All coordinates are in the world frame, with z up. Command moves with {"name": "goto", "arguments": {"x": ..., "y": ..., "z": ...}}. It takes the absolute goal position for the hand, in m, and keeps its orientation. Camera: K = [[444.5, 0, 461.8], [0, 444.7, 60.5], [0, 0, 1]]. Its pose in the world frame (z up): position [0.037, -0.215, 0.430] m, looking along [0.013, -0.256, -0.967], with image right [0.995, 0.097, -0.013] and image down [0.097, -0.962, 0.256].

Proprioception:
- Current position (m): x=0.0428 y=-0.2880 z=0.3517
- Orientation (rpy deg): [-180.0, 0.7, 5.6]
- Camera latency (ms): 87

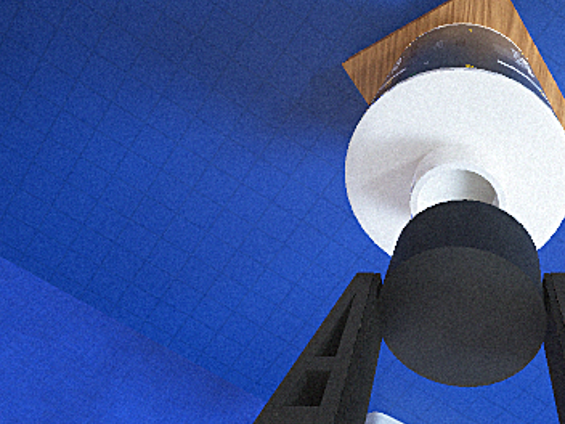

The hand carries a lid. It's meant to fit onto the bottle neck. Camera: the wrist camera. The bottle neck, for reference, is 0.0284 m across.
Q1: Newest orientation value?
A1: [-180.0, 0.7, 5.6]
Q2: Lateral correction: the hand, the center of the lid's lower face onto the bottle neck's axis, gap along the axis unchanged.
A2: {"name": "goto", "arguments": {"x": 0.0406, "y": -0.2887, "z": 0.3517}}
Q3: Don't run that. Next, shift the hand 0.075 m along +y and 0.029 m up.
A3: {"name": "goto", "arguments": {"x": 0.0428, "y": -0.2130, "z": 0.3807}}
